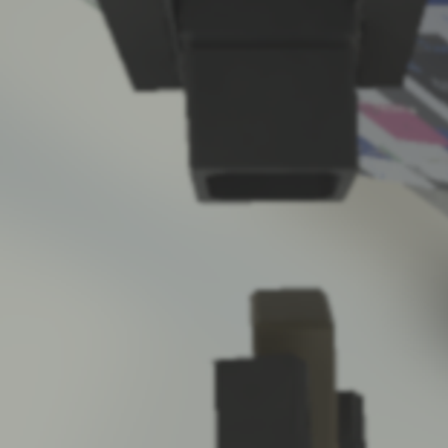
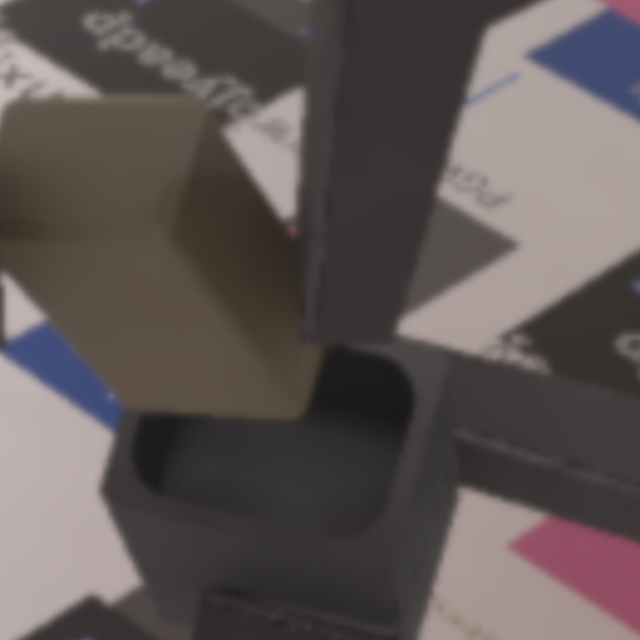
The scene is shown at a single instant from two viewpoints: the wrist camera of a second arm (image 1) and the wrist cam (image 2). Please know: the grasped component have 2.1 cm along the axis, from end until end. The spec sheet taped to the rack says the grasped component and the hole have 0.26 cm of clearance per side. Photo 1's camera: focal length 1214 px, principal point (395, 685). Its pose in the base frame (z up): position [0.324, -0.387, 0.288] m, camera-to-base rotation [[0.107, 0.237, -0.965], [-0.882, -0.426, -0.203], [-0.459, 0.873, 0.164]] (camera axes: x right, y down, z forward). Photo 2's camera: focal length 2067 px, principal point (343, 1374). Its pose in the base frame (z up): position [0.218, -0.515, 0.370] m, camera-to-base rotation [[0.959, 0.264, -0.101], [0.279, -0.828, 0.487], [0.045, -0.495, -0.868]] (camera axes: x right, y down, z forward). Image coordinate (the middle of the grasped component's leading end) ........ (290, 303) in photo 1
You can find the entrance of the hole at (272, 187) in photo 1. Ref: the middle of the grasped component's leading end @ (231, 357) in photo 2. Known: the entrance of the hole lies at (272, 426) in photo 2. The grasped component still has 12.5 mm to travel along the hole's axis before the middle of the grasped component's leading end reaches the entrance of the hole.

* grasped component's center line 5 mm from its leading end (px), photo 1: (292, 346)
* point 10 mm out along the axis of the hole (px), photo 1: (277, 280)
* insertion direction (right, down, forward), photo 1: [-0.02, -0.97, -0.24]
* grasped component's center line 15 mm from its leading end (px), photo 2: (128, 225)
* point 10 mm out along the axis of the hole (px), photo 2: (254, 358)
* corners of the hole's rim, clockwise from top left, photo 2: (171, 304), (427, 364), (374, 549), (118, 486)
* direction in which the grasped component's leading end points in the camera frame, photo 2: [0.40, 0.12, 0.91]
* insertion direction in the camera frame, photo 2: [0.09, 0.03, 0.99]
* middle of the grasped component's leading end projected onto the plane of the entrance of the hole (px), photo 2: (255, 441)
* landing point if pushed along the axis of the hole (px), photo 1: (285, 188)

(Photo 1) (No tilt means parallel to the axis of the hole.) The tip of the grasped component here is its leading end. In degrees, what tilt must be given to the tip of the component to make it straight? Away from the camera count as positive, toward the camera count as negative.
+19°

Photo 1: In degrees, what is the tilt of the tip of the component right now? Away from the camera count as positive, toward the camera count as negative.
-19°

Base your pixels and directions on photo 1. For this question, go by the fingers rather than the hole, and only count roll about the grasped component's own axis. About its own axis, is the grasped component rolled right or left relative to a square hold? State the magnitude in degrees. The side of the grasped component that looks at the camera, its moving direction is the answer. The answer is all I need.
21° right

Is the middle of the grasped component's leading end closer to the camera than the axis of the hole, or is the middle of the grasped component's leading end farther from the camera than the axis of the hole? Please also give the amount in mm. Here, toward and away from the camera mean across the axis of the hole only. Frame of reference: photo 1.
0.9 mm farther

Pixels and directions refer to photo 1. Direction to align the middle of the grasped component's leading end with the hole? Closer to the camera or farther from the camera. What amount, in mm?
0.9 mm closer

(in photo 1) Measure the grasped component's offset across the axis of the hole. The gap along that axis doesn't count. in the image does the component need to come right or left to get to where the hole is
left

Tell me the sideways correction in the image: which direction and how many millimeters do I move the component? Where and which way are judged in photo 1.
Left, 1.4 mm

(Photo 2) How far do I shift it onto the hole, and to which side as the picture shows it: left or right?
1.5 mm to the right

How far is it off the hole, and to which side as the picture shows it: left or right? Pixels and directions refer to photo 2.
1.5 mm to the left

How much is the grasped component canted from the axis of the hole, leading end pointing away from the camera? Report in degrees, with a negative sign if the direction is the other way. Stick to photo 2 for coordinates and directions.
-10

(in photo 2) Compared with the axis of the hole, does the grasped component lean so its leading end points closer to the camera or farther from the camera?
closer
